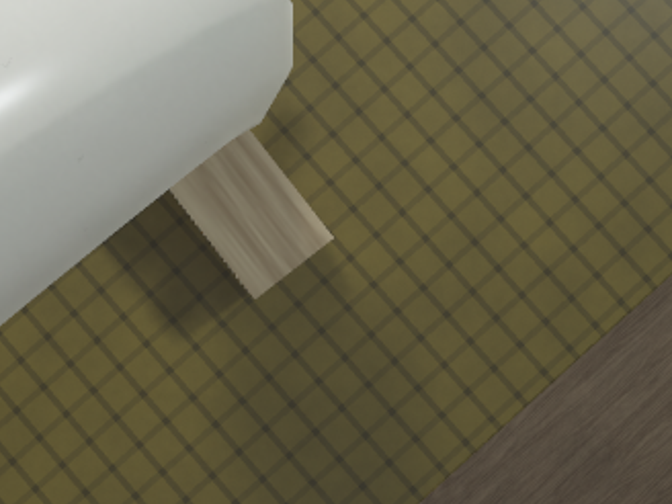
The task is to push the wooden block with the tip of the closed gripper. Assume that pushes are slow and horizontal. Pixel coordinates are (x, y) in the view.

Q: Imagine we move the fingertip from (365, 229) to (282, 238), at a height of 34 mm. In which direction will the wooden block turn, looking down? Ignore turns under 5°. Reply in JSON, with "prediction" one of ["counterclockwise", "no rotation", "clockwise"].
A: {"prediction": "clockwise"}

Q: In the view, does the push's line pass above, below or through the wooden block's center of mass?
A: Below it

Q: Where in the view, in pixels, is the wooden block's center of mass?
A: (245, 210)

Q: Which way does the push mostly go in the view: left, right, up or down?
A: left
